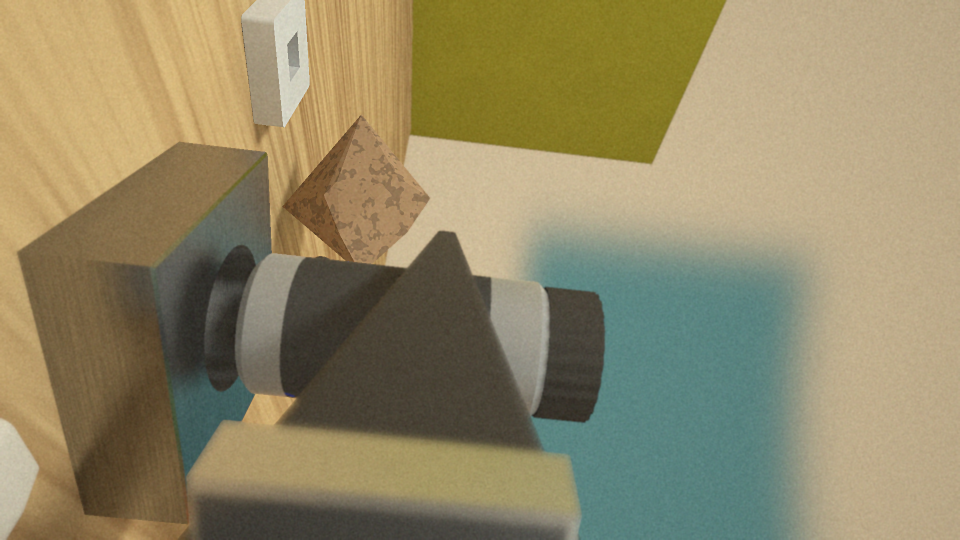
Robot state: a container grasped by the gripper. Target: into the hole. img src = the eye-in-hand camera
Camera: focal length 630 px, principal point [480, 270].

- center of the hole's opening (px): [234, 317]
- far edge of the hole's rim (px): [255, 319]
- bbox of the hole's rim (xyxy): [204, 244, 258, 391]
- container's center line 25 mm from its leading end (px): [364, 333]
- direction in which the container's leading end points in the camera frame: [-0.99, -0.11, -0.04]
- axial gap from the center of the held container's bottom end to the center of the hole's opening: 5.5 mm
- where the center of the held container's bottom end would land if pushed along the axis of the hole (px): [233, 319]
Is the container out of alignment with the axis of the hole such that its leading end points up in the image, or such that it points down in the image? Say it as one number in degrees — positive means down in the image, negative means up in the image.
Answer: 0
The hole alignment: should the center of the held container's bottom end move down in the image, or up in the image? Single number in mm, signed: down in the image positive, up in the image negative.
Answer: -0.5
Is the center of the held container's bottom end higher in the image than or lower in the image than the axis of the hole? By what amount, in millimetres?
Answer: 0.5 mm lower
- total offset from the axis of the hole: 0.5 mm
